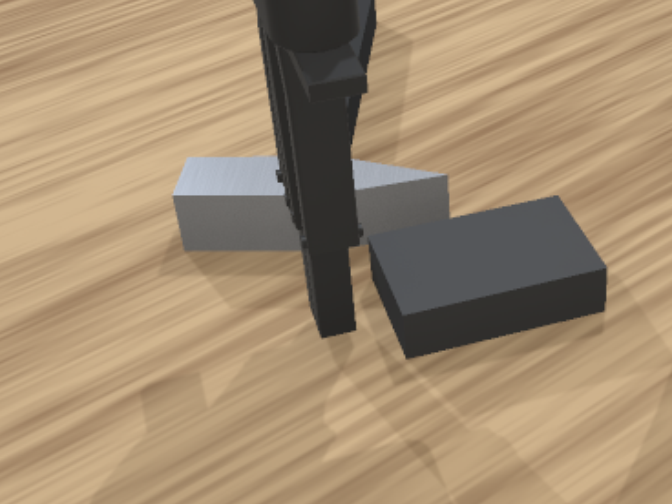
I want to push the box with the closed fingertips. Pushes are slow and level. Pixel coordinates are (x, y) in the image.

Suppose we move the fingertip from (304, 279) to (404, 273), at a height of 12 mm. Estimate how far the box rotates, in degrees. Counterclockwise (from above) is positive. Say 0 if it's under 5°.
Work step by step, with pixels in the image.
In the image, it goes mostly right.
The center of mass is at (485, 273). Projected to the push's height, it's at (485, 268).
The push's line passes through the center of mass.
Pushing right, through the center of mass, slides it with almost no turn.
Answer: 0
